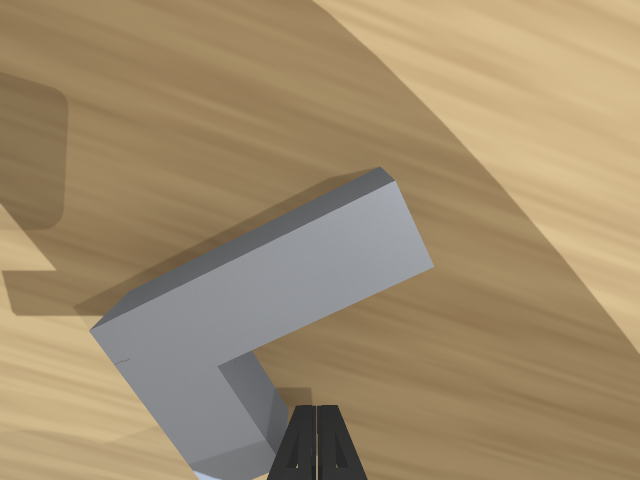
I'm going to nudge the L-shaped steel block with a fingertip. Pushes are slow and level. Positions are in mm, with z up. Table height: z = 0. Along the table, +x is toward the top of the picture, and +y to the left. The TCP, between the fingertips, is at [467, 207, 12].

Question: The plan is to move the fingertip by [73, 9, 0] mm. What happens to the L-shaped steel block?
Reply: It slides, and turns counterclockwise by about 35° (seen from above).

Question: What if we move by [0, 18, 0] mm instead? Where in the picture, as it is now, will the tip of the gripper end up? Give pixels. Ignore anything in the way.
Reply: [254, 417]

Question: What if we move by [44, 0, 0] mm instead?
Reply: [316, 276]
